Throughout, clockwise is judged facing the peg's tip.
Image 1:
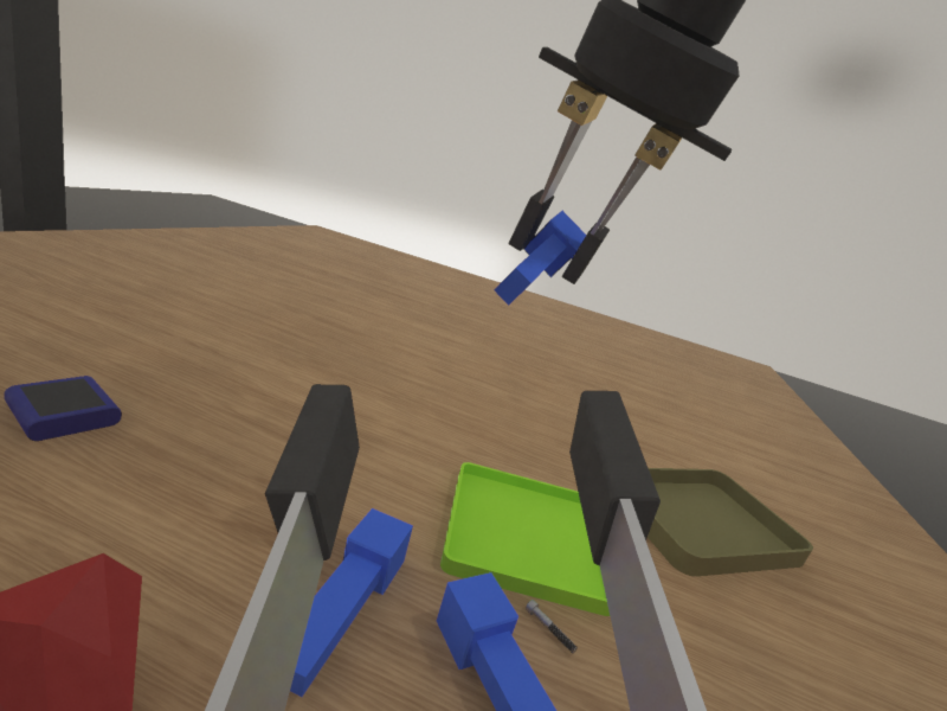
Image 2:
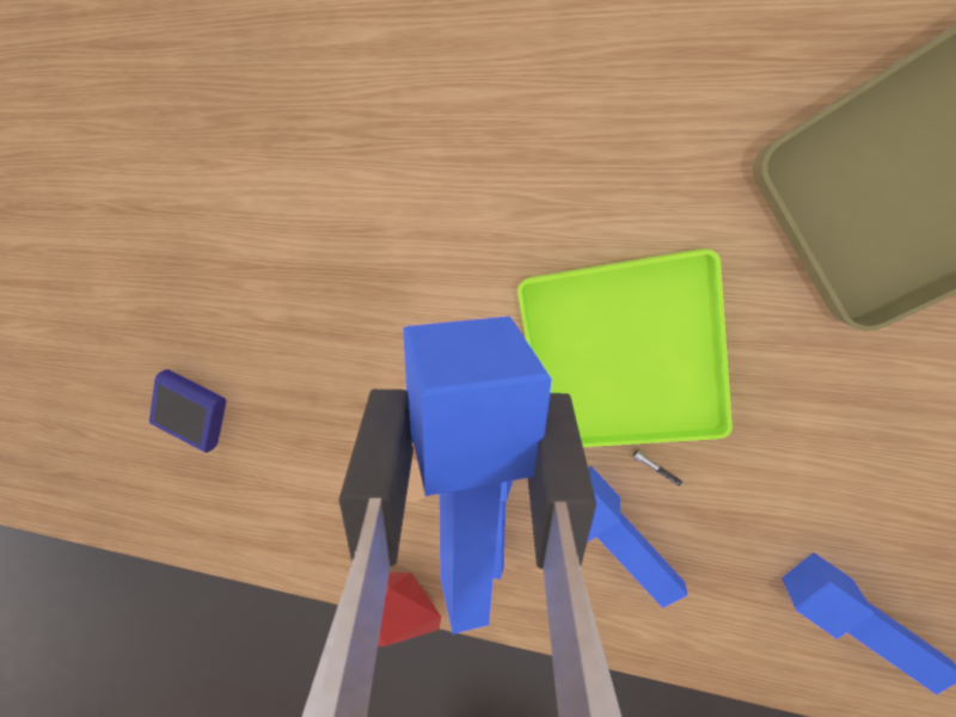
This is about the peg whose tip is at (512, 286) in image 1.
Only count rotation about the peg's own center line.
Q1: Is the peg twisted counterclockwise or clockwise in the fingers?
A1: clockwise

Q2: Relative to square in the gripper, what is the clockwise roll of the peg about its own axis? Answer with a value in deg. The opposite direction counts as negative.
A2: 15
